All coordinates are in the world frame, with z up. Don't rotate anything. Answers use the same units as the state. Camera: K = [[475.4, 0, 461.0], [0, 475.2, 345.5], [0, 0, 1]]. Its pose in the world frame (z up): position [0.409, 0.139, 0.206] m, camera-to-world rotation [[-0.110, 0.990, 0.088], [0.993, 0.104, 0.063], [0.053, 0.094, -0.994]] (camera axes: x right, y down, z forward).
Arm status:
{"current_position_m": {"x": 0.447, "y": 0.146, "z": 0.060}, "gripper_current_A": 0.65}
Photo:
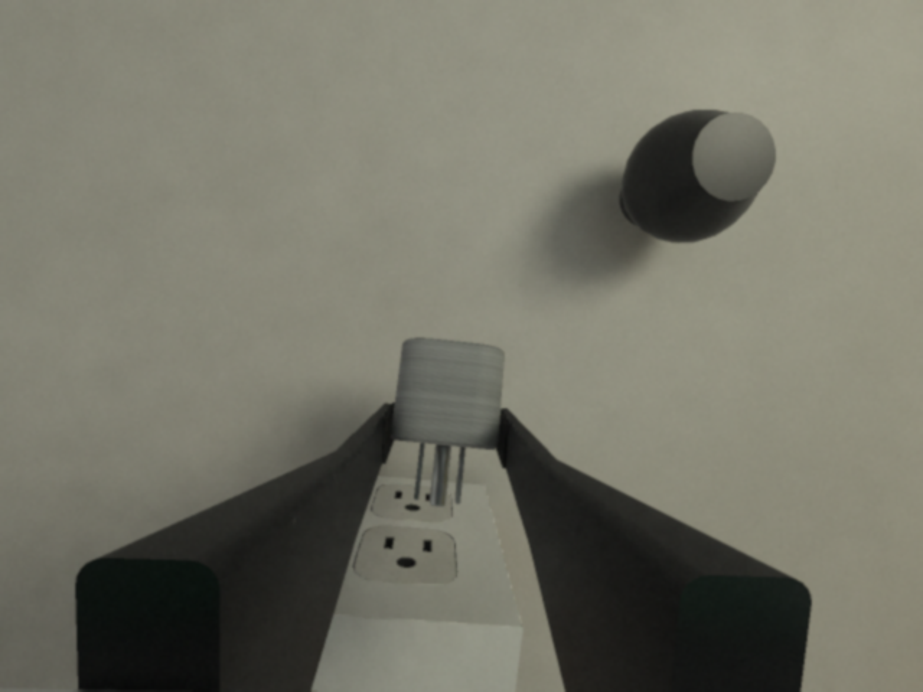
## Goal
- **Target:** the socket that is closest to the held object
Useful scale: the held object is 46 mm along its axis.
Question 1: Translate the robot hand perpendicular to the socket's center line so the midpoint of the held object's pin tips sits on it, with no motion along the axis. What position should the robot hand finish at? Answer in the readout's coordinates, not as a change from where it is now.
{"x": 0.447, "y": 0.139, "z": 0.050}
